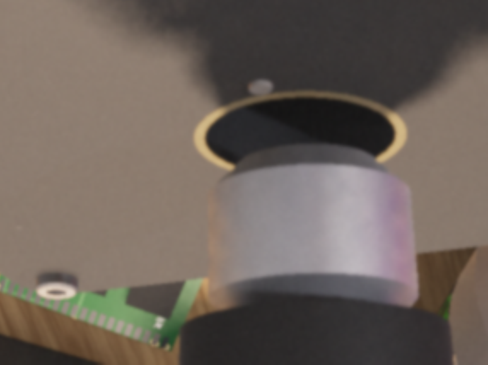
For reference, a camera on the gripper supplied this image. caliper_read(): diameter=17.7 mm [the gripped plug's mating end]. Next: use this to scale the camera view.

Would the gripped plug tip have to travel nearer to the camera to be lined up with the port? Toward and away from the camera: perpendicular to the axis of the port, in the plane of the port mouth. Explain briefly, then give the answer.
Leading end at (307, 166), port at (299, 137)
Gap along the axis ≈ 5.4 mm
Pushed straight in, it lands at (304, 110)
Its miss has a component of 26.9 px nearer to the camera
Scale that way ≈ 4.52 px/mm
Offset = 26.9 / 4.52 = 6.0 mm
=> no
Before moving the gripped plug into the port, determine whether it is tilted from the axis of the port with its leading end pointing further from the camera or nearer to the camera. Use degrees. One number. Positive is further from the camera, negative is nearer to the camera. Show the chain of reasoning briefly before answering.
Leading end at (307, 166)
10 mm back along its center line: (312, 281)
If it were straight, that would be at (312, 279)
The difference has a component of 3.2 px further from the camera
At about 3.84 px/mm, that's 3.2 / 3.84 = 0.8 mm
Its rear end leans asin(0.8 / 10) = 5° that way, so its leading end points nearer to the camera
=> -5
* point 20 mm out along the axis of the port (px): (309, 355)
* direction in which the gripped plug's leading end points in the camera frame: [0.00, -0.86, 0.51]
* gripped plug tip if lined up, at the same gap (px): (302, 192)
